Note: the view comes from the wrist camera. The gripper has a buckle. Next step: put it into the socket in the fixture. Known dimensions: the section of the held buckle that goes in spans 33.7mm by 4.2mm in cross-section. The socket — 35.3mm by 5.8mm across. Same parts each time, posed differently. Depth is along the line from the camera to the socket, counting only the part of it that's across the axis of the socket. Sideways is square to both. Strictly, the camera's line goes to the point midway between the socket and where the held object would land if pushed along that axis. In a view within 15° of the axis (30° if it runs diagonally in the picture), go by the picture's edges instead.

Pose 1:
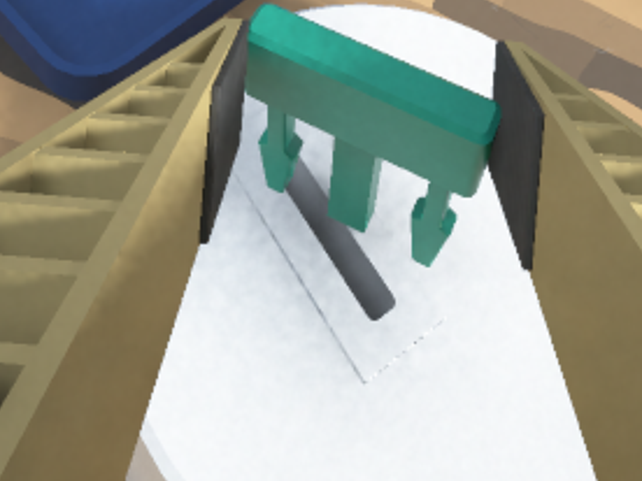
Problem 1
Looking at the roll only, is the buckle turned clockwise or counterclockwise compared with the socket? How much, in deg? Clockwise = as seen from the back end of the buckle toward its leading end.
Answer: 28.0° counterclockwise
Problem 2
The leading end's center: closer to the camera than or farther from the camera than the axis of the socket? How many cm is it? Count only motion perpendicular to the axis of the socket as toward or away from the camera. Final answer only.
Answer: 0.2 cm closer
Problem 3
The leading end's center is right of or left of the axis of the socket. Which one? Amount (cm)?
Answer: 0.3 cm right
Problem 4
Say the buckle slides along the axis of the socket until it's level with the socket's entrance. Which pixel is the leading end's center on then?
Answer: (338, 242)

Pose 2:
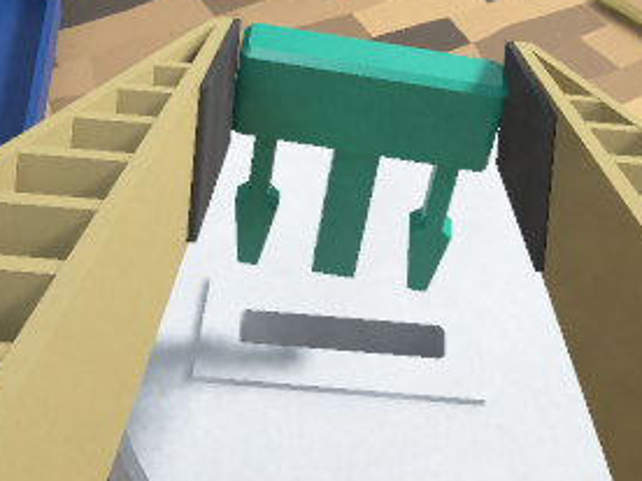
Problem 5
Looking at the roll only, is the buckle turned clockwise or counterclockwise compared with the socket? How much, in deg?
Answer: 1.5° clockwise
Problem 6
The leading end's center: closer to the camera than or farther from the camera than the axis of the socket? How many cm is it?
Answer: 0.1 cm closer
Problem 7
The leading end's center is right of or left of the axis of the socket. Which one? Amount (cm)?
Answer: 0.3 cm left
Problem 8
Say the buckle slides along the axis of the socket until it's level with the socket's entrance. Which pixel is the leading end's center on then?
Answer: (326, 340)

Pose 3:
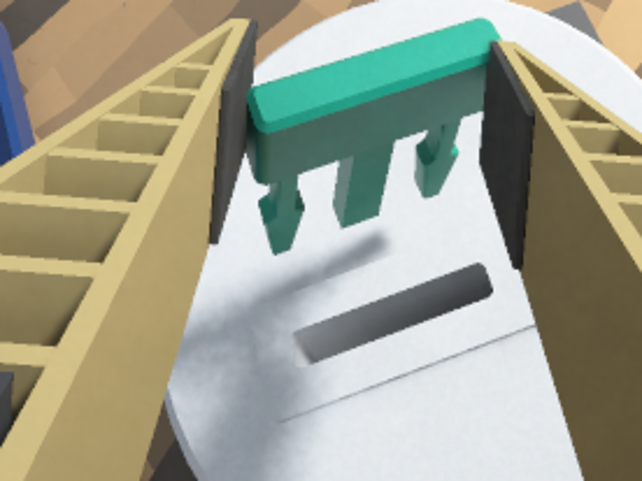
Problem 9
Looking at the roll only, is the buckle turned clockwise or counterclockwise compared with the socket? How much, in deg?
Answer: 7.0° counterclockwise
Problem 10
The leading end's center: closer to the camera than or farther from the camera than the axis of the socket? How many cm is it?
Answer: 1.2 cm farther
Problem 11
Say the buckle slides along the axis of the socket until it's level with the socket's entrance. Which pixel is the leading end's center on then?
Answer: (371, 243)

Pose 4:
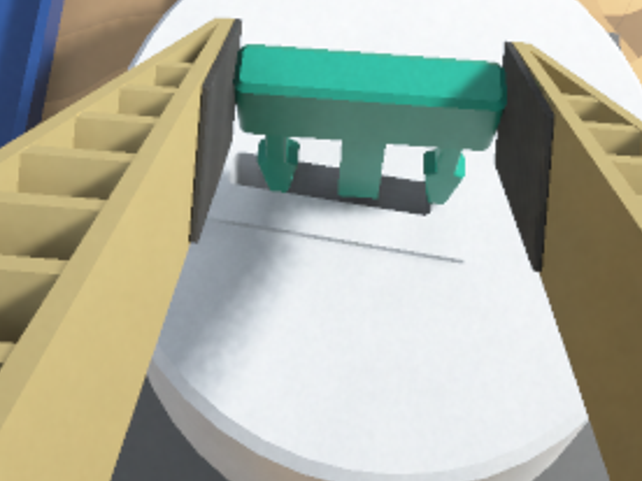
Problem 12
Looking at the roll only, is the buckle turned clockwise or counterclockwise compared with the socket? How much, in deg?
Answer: 4.9° counterclockwise
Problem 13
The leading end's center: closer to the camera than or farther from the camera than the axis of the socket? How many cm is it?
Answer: 0.0 cm
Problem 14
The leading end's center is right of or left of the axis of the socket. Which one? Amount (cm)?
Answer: 0.5 cm right
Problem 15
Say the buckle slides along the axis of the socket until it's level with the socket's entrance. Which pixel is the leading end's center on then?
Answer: (357, 187)

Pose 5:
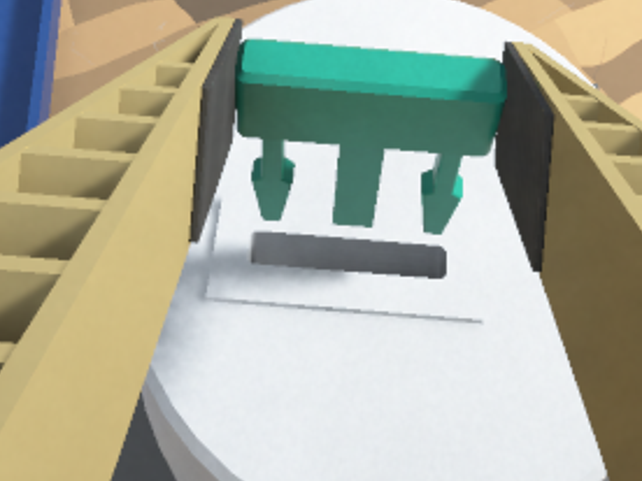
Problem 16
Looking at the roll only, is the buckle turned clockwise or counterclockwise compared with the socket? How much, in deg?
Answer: 0.0°
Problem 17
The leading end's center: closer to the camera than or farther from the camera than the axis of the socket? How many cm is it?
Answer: 0.0 cm
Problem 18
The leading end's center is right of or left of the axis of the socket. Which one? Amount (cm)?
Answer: 0.0 cm
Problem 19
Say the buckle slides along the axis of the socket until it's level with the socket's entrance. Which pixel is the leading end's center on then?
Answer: (347, 254)

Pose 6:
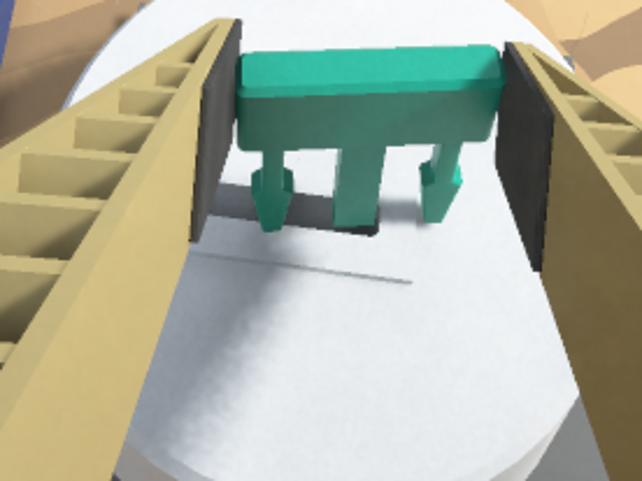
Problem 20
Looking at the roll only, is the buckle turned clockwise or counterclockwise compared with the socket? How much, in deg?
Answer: 10.6° counterclockwise
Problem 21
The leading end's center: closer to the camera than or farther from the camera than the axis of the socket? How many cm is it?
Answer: 0.1 cm closer
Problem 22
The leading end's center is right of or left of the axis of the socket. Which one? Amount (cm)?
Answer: 1.3 cm right
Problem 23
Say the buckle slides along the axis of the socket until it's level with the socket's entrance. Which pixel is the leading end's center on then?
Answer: (352, 215)

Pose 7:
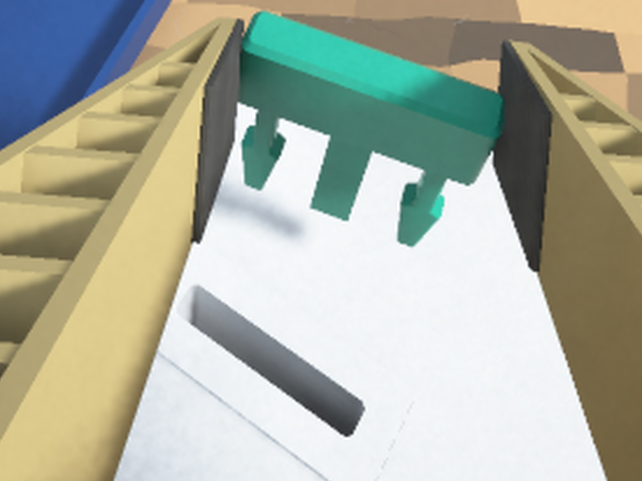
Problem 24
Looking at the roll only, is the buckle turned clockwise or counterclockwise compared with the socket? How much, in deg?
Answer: 14.1° counterclockwise
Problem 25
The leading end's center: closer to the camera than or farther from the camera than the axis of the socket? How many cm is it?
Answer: 1.8 cm farther
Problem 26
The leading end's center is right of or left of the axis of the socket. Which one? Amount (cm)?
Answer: 0.7 cm right
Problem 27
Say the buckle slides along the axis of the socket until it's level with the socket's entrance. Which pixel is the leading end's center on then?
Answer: (323, 252)

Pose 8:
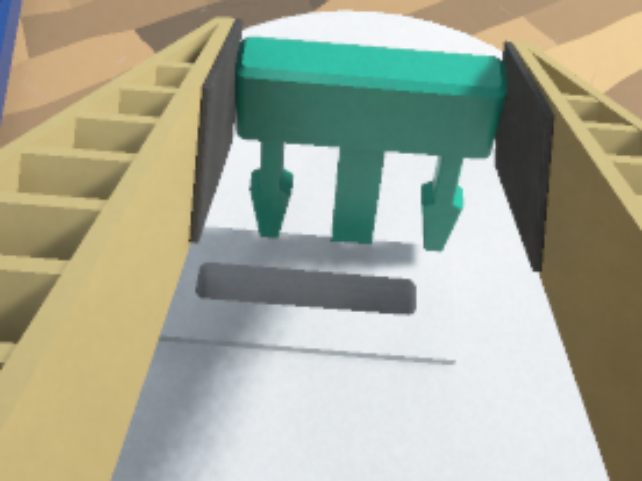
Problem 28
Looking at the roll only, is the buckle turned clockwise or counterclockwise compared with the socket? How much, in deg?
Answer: 0.0°
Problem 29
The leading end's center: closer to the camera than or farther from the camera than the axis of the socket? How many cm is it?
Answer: 0.8 cm farther
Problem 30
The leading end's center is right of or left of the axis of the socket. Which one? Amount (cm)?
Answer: 0.6 cm right
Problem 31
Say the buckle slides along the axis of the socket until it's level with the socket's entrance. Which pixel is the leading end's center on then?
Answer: (350, 245)
